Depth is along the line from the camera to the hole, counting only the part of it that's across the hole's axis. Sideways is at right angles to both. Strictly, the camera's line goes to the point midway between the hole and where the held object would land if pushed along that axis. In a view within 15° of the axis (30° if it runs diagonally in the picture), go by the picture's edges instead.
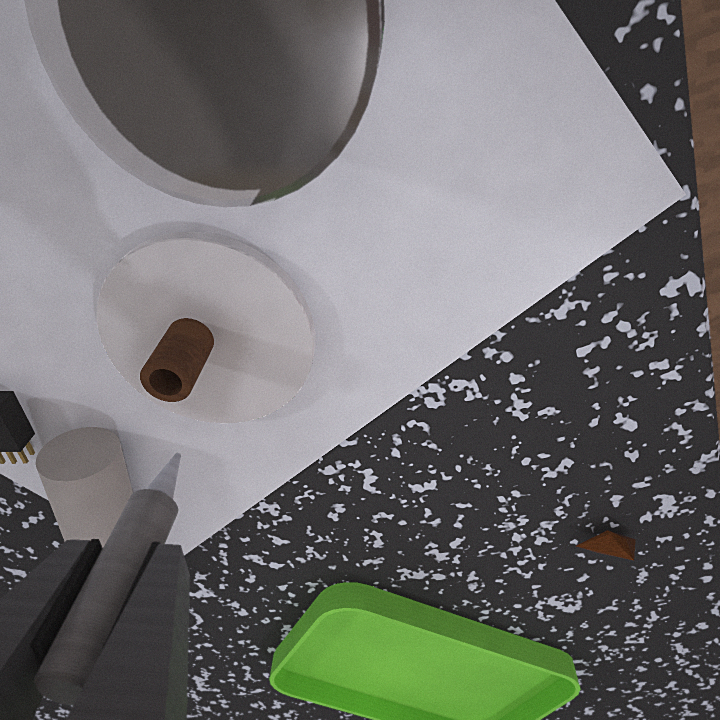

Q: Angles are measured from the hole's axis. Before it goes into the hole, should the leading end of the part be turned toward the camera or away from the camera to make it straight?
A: away
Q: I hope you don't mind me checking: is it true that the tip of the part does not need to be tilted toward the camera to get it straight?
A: Yes
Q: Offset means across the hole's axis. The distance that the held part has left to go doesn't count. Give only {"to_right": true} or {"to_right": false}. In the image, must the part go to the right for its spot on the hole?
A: {"to_right": false}
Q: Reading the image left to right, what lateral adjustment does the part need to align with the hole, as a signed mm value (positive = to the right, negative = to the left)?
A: -12 mm
